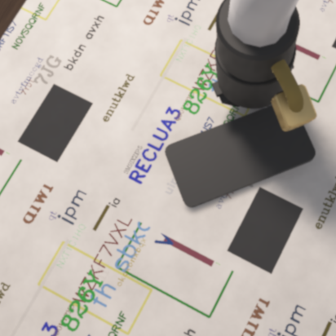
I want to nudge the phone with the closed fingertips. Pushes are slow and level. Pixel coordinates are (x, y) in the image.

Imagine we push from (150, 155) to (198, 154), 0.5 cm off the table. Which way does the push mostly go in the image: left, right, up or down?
right

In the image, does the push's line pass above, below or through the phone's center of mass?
Through it

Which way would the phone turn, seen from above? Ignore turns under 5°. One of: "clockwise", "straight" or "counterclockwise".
straight
